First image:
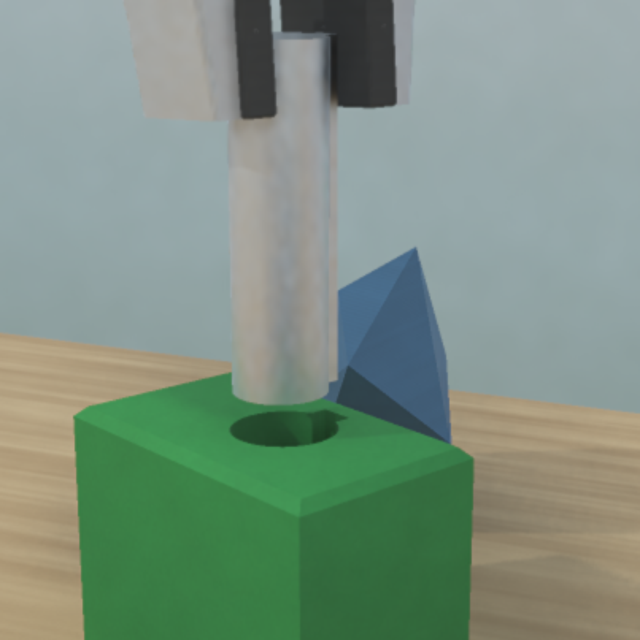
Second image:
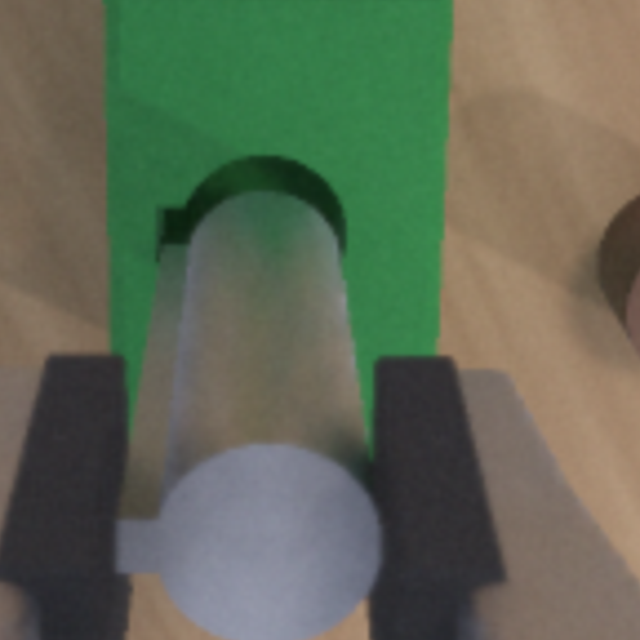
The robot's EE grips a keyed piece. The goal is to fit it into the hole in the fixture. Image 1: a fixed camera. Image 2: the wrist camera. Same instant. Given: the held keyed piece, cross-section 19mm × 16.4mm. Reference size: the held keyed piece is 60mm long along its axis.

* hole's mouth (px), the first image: (284, 428)
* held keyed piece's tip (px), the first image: (280, 389)
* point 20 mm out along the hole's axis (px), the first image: (283, 316)
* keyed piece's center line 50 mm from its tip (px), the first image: (278, 95)
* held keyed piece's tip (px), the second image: (263, 263)
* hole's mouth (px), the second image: (263, 235)
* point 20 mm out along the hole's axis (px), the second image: (264, 300)
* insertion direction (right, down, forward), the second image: [-0.01, -0.29, 0.96]
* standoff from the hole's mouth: 7 mm
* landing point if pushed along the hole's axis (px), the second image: (263, 243)
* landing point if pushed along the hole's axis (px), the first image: (281, 427)
